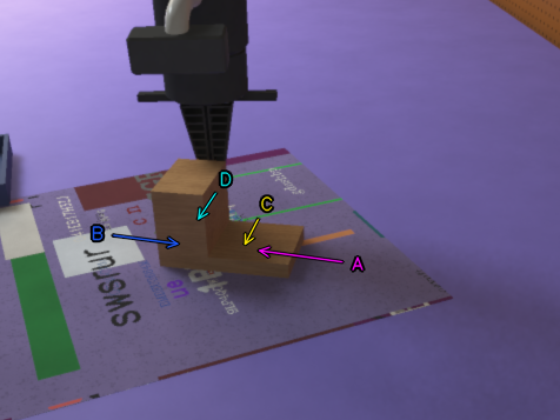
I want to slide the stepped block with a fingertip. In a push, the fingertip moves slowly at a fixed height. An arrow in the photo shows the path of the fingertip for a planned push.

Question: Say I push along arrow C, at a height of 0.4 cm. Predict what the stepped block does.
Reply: It slides, and turns clockwise by about 25° (seen from above).

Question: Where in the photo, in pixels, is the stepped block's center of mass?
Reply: (207, 221)

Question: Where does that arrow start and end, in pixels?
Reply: From (258, 219) to (245, 244)
